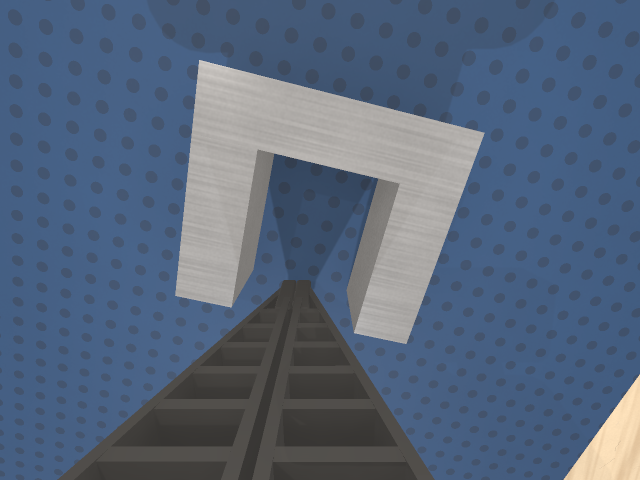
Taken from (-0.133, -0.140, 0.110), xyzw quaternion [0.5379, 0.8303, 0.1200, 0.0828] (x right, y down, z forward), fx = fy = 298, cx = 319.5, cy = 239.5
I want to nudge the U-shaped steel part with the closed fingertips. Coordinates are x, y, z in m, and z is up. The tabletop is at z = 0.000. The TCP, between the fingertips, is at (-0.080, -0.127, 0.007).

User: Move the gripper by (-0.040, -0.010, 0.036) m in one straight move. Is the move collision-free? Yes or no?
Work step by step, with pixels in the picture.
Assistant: Path of the gripper's tip: (297, 297) to (312, 208)
Height above the table: 0.007 m to 0.043 m
Nothing is in the way.
Answer: Yes
